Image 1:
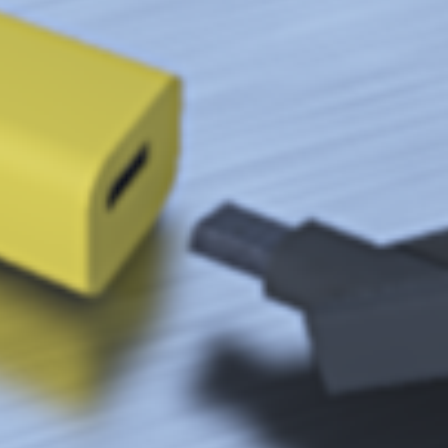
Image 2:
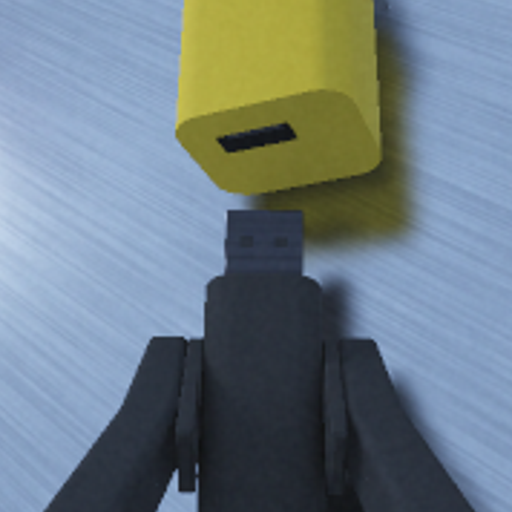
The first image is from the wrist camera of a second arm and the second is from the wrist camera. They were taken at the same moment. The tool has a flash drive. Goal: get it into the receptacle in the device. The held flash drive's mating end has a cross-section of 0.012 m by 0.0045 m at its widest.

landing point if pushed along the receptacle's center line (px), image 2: (265, 149)
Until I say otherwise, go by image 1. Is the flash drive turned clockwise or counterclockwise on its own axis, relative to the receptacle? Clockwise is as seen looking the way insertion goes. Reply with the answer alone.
clockwise
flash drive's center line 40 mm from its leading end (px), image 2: (261, 470)
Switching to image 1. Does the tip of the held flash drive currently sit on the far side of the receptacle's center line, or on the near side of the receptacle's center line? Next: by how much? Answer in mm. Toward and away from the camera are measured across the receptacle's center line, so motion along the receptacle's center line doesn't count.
far side, 2.6 mm
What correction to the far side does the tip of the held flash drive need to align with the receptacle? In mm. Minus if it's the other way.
-2.6
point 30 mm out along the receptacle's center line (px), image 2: (254, 311)
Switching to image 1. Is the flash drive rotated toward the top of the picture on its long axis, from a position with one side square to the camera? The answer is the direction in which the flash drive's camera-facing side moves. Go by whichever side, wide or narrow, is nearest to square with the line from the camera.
no
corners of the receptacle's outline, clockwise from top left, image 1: (148, 137), (147, 162), (107, 214), (107, 188)
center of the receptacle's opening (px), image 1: (128, 175)
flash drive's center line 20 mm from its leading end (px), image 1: (340, 278)
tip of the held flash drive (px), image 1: (206, 225)
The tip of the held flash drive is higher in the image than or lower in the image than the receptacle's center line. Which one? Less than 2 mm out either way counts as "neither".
lower
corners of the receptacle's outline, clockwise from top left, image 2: (214, 137), (288, 122), (298, 138), (227, 153)
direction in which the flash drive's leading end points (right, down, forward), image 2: [0.00, -0.90, 0.43]
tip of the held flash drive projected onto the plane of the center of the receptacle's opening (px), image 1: (127, 194)
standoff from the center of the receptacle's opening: 12.3 mm
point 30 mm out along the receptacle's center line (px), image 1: (326, 252)
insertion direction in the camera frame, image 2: [0.00, -0.90, 0.43]
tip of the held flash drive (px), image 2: (264, 216)
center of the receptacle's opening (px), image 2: (256, 138)
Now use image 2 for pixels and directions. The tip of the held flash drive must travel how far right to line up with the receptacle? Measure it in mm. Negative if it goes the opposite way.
-1.4
